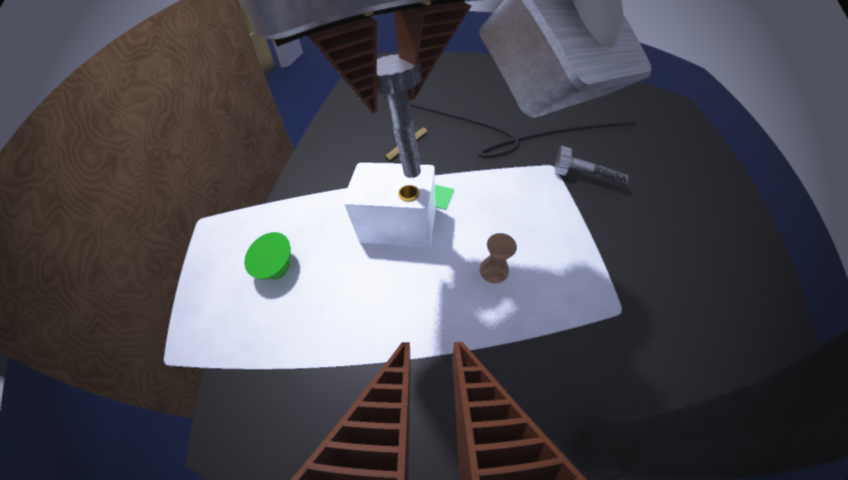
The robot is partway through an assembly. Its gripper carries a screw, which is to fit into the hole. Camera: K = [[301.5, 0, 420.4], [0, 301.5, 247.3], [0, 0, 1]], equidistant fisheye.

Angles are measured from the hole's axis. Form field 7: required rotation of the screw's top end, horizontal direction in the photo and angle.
Right, 3°

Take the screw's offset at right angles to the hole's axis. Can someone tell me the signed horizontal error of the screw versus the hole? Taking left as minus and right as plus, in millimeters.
+5.5 mm

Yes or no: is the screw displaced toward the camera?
No
